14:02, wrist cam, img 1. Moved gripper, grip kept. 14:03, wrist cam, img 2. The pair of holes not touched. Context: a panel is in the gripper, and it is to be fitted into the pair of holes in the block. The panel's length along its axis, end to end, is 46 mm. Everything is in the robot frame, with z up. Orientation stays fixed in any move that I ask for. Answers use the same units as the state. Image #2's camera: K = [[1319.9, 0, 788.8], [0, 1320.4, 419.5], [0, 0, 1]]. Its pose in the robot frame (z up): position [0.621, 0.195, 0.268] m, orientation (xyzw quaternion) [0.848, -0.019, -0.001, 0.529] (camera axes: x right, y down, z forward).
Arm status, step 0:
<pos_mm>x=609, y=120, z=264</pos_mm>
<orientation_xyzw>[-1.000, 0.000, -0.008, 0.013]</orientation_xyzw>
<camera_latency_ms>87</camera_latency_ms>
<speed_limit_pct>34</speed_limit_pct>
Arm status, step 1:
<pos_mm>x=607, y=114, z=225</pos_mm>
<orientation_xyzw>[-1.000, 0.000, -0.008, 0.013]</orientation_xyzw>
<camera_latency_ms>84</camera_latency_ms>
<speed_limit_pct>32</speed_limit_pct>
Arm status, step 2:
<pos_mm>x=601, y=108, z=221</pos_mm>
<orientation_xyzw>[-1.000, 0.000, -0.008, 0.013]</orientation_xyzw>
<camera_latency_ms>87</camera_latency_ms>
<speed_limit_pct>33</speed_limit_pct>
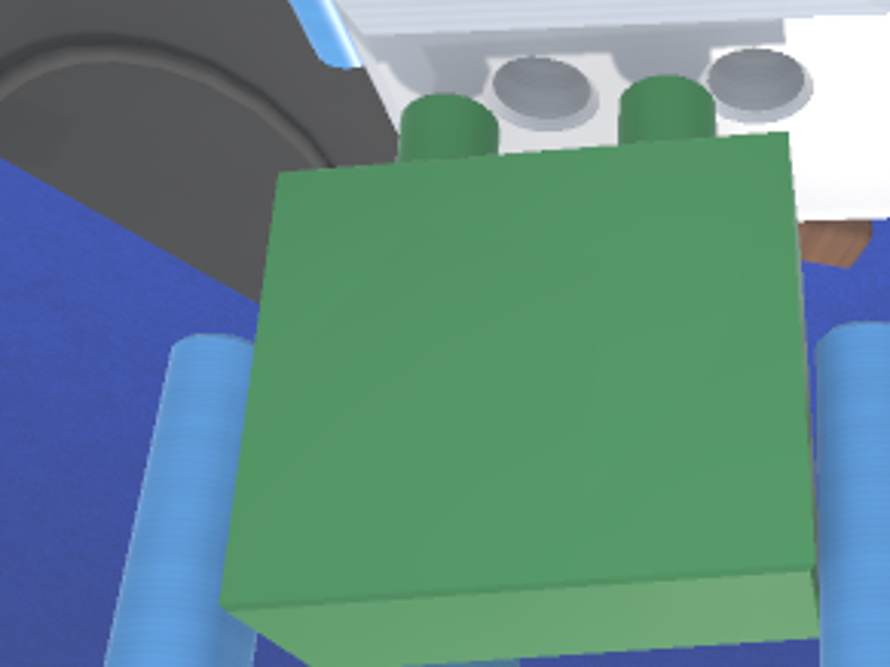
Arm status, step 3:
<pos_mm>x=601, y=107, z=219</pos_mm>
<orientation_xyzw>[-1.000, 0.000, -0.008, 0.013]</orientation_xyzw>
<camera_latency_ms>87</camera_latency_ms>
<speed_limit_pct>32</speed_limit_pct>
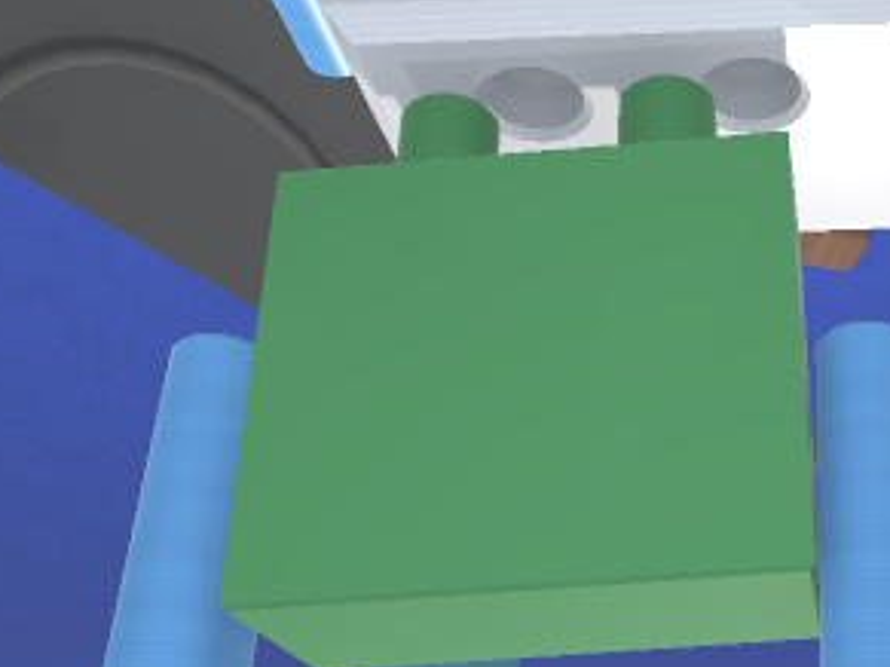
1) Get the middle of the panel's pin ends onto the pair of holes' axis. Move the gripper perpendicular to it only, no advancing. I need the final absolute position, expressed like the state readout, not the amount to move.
x=608, y=107, z=219
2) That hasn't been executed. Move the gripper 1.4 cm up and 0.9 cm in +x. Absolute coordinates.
x=610, y=107, z=233
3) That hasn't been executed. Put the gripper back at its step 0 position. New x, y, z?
x=609, y=120, z=264
